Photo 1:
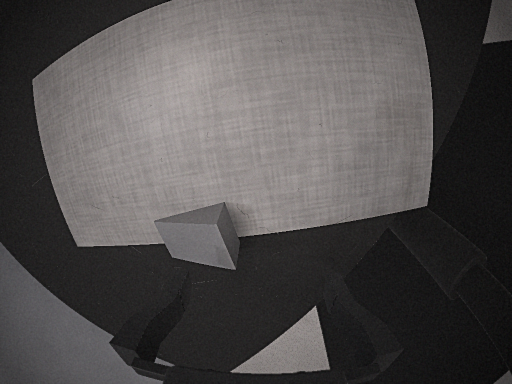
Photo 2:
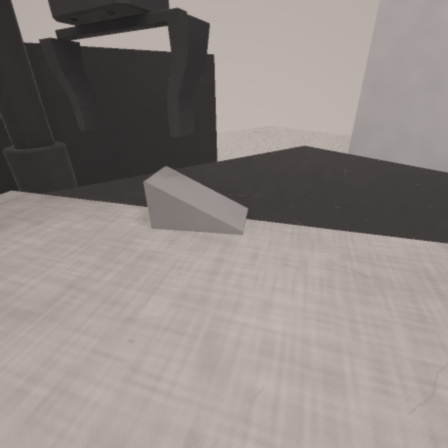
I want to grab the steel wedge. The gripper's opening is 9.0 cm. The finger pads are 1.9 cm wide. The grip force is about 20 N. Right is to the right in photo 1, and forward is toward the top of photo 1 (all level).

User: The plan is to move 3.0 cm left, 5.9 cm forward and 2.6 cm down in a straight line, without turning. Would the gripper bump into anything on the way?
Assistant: No
